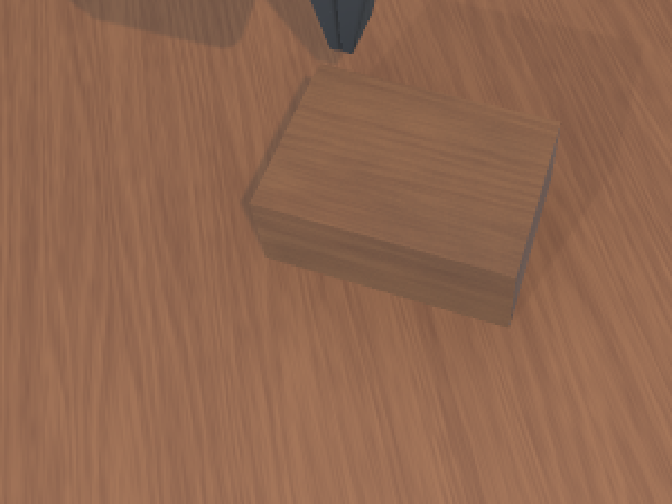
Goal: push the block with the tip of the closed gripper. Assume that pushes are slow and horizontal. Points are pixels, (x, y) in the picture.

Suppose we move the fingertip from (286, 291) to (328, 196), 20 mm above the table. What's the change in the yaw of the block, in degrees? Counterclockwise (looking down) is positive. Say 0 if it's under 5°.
-21
